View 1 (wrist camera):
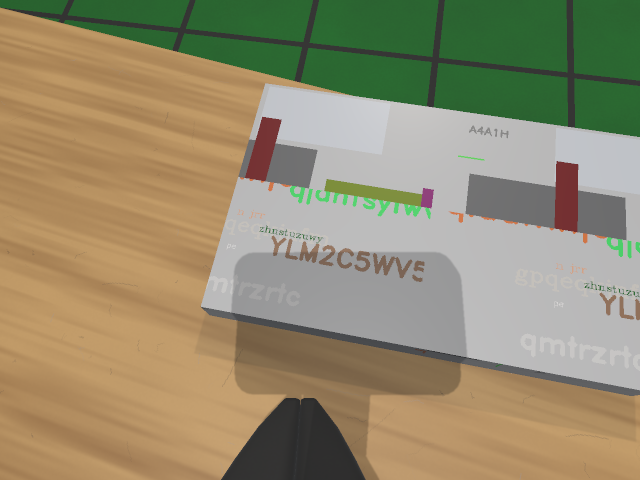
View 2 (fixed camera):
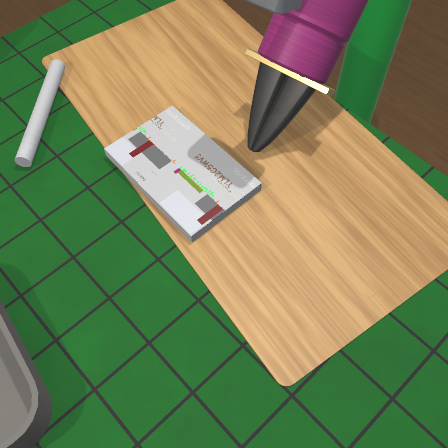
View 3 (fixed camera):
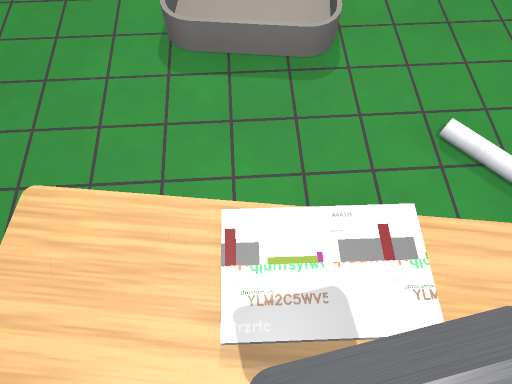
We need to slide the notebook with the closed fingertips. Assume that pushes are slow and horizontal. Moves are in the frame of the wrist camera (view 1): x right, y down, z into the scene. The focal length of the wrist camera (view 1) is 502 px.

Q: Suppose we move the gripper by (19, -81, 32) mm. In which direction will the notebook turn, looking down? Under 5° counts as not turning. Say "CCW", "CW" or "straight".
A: CW
